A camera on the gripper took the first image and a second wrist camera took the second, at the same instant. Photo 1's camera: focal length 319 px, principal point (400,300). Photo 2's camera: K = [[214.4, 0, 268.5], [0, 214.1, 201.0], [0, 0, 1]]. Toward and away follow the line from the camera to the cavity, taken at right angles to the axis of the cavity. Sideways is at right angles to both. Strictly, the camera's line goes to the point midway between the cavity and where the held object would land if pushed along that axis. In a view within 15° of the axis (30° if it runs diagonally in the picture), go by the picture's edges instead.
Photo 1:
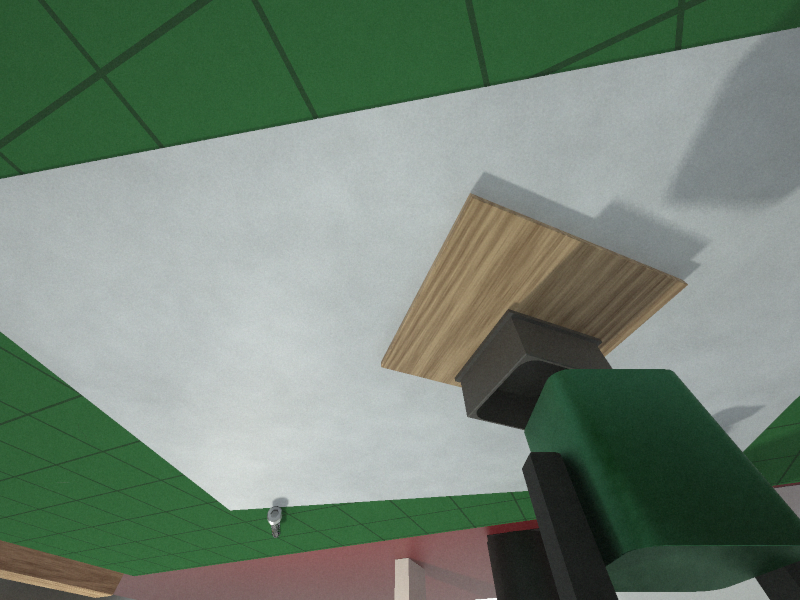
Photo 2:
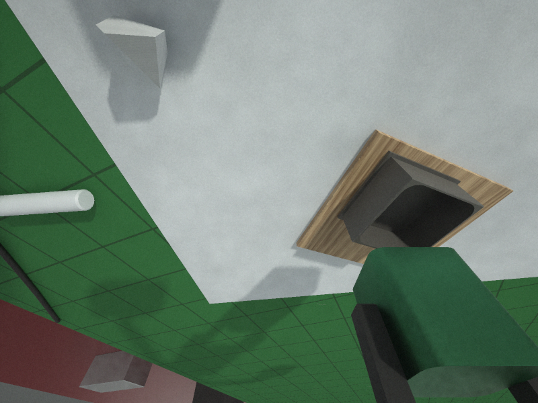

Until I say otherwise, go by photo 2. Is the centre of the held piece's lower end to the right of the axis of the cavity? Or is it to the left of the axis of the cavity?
Left
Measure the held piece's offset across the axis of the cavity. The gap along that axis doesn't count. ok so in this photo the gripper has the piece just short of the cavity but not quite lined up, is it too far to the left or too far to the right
too far to the left
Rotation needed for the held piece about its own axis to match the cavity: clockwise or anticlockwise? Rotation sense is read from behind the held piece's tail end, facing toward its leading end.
Clockwise
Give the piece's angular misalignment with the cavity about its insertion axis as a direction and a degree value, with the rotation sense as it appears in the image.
anticlockwise 21 deg
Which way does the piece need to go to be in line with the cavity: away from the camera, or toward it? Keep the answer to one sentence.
It needs to go toward the camera.
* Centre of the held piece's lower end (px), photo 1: (592,407)
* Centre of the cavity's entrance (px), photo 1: (539,400)
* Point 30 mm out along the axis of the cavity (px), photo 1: (567,471)
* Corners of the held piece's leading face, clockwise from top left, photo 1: (551,368), (683,368), (625,437), (520,437)
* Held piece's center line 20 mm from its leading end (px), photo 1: (623,463)
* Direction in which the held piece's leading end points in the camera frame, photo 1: [0.00, -0.62, 0.79]
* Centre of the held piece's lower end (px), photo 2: (399,272)
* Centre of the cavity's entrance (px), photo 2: (413,225)
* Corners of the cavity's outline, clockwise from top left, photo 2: (412,181), (480,207), (414,258), (355,241)
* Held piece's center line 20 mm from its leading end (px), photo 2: (419,310)
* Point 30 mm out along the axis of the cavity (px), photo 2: (450,274)
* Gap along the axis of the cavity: 16.2 mm
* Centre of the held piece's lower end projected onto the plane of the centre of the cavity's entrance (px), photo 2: (386,249)
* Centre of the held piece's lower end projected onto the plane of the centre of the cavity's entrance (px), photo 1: (573,371)
